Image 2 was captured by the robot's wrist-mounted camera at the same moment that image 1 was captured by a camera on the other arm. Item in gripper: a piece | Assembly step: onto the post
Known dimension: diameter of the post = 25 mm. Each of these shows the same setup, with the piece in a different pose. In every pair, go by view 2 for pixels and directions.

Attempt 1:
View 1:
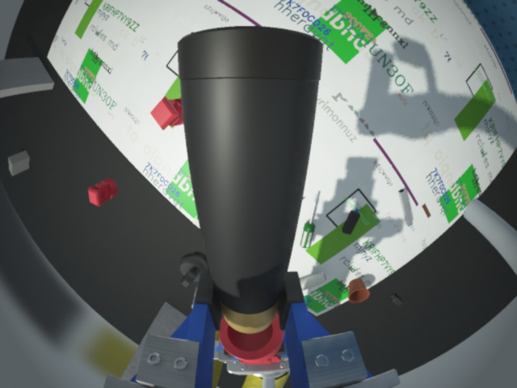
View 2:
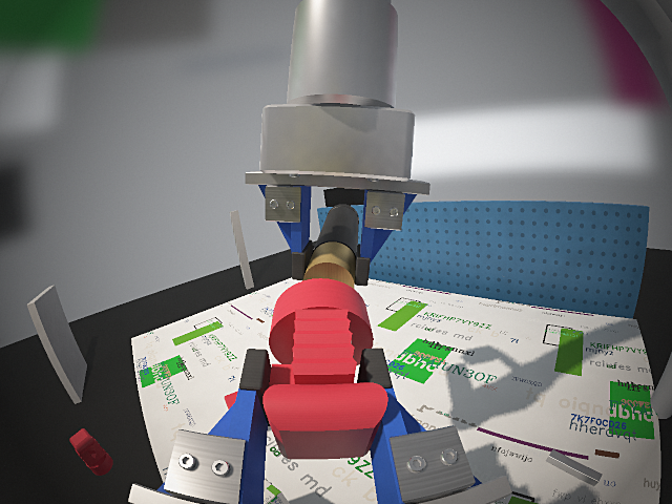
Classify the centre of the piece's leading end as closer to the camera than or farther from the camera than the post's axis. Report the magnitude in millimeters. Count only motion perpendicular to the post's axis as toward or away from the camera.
closer, 2 mm
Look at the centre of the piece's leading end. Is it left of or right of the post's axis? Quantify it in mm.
left, 1 mm
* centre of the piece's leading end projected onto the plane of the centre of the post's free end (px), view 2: (328, 281)
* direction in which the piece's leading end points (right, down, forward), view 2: [-0.07, -0.48, 0.88]

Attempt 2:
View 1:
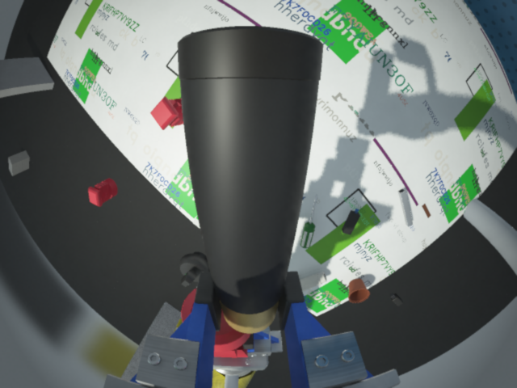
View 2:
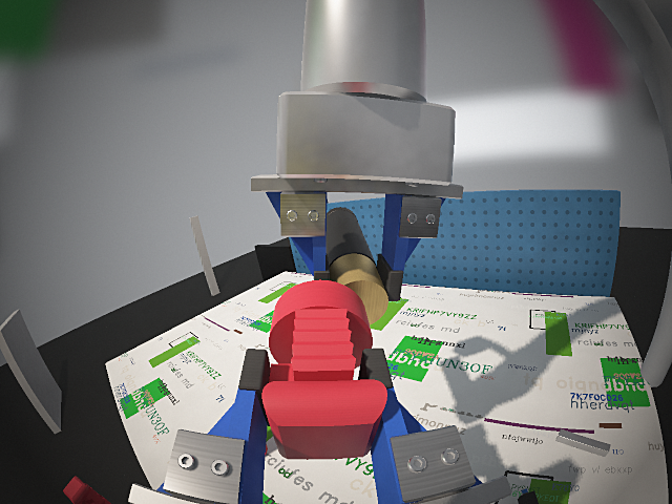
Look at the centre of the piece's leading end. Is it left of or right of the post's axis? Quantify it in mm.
left, 17 mm
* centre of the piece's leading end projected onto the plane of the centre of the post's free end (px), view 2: (319, 308)
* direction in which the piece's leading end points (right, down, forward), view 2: [-0.08, -0.43, 0.90]

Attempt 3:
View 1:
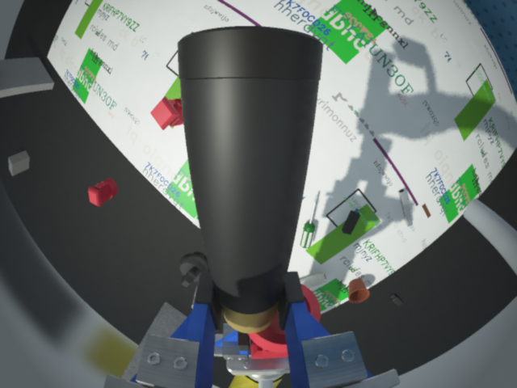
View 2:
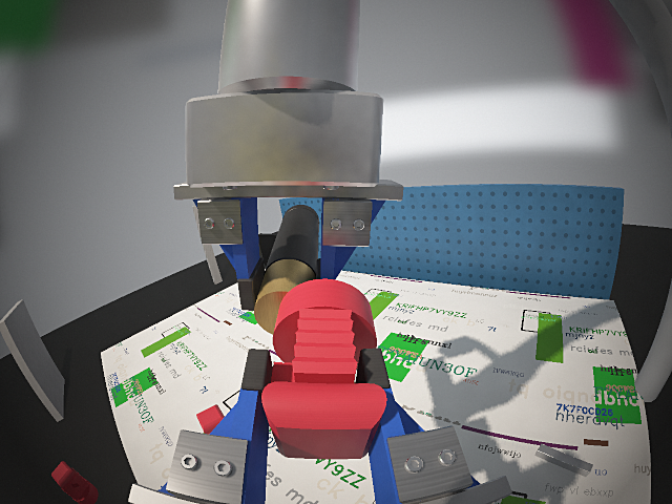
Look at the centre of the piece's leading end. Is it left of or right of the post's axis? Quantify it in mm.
right, 16 mm
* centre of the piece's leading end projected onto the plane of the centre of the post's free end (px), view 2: (325, 316)
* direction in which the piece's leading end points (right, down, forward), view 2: [-0.03, -0.46, 0.89]

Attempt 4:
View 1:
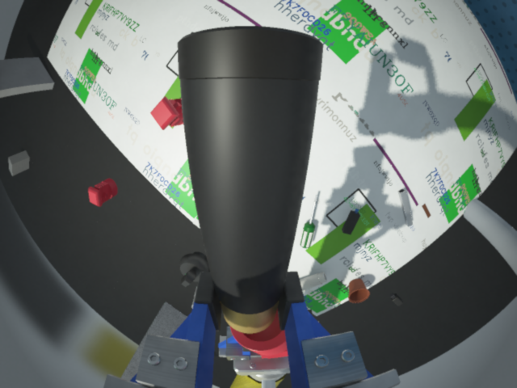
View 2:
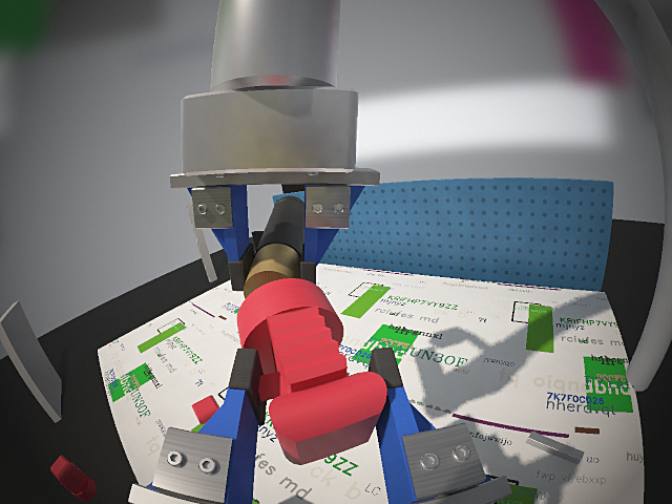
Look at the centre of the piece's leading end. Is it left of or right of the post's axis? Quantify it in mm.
right, 6 mm
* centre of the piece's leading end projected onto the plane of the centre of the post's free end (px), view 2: (286, 296)
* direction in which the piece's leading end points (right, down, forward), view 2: [-0.39, -0.49, 0.78]

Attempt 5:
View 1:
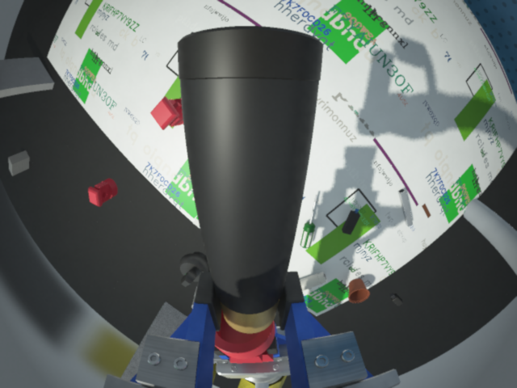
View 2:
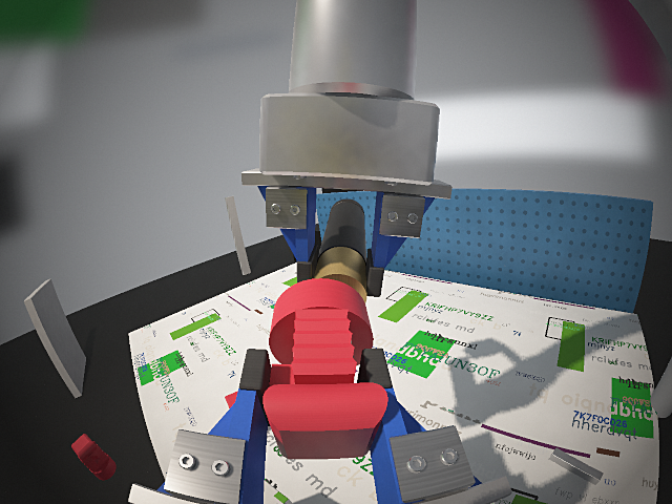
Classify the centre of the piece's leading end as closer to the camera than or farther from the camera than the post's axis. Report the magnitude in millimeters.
0 mm
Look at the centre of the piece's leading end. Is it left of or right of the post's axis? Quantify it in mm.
left, 6 mm
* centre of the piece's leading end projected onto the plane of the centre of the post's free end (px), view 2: (324, 295)
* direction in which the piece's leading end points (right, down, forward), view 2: [-0.07, -0.48, 0.88]
